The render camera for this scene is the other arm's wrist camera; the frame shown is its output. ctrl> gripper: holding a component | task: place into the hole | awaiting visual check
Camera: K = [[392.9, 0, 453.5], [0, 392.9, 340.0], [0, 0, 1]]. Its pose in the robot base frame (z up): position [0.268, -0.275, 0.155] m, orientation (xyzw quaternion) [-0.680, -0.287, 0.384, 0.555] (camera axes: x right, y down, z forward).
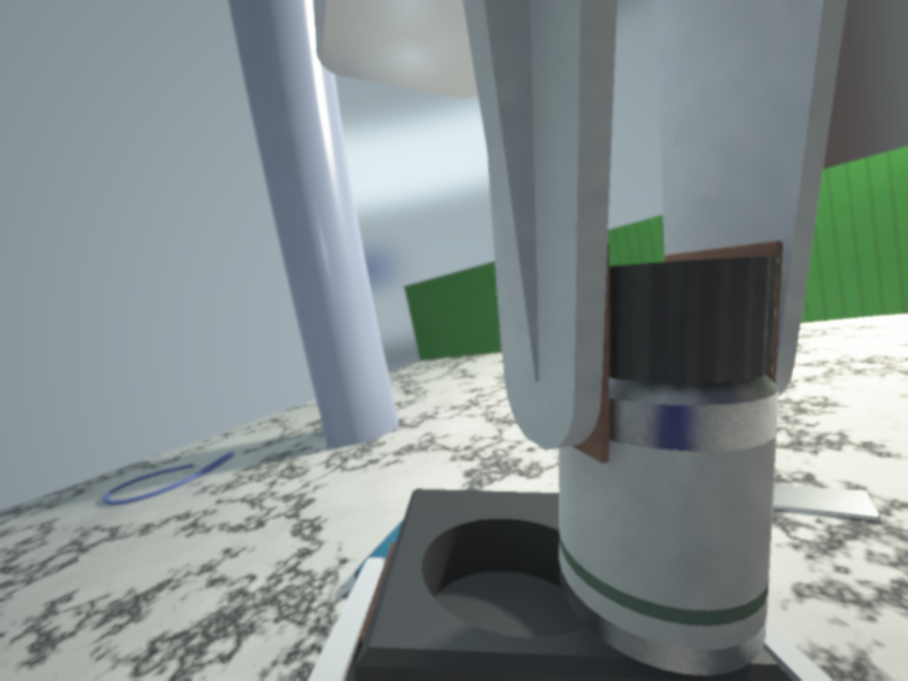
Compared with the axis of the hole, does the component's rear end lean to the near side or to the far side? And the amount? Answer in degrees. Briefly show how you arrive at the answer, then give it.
If it were straight, the component would be seen about 57° from end-on
It's seen about 52° from end-on
Its rear end leans 57 - 52 = 5° to the near side, so its leading end points to the far side
So: 5 degrees to the near side
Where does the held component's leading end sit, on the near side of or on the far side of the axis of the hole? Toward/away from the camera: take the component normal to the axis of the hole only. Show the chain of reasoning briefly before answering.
Leading end at (652, 602), hole at (513, 564)
Gap along the axis ≈ 1.2 mm
Pushed straight in, it lands at (652, 610)
Its miss has a component of 16.2 px to the near side
Scale that way ≈ 4.22 px/mm
Offset = 16.2 / 4.22 = 3.8 mm
So: Near side
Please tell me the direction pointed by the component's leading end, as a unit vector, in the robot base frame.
[-0.11, -0.11, -0.99]
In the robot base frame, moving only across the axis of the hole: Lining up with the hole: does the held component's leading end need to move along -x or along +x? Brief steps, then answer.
Move right ≈ -19.8 mm, along [0.78, 0.60, -0.19]
Move to the far side ≈ 3.8 mm, along [-0.62, 0.77, -0.11]
x: -19.8 × 0.78 + 3.8 × -0.62 = -17.8 mm
So: -x
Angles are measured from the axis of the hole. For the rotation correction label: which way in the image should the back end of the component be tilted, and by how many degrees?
Right, 2°
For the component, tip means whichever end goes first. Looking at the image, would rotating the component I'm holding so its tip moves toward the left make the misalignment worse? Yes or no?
No
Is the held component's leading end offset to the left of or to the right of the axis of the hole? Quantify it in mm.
19.8 mm right
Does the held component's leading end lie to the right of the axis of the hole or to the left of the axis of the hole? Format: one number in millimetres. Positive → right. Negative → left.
19.8
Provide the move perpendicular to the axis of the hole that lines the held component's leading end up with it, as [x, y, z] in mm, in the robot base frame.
[-17.8, -8.9, 3.4]
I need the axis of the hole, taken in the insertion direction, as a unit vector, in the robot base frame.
[-0.08, -0.21, -0.97]
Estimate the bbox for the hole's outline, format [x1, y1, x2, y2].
[421, 518, 611, 637]
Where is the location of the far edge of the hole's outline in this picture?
(526, 520)
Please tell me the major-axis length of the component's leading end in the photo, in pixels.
179
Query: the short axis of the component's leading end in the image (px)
102
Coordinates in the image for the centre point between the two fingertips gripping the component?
(641, 422)
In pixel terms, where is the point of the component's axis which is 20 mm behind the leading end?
(654, 463)
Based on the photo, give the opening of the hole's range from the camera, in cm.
7.4 cm
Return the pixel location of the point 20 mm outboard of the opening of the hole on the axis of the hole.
(516, 442)
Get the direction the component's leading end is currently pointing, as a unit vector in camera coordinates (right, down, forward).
[0.05, 0.99, 0.12]
